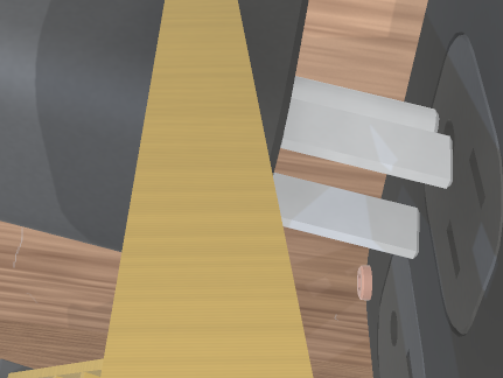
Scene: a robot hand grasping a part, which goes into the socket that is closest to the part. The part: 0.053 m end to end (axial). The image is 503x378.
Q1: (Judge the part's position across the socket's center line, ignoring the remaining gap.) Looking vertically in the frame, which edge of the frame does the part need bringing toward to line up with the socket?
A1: The bottom edge
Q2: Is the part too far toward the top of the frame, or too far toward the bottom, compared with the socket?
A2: Too far toward the top
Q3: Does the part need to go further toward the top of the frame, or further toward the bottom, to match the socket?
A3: Further toward the bottom
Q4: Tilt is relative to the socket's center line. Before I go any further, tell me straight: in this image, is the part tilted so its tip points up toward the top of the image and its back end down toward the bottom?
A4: No
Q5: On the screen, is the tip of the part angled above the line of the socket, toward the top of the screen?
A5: No
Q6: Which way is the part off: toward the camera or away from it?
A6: Toward the camera, 0.8 mm.
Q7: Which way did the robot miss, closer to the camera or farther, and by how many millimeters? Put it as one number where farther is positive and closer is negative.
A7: -0.8 mm
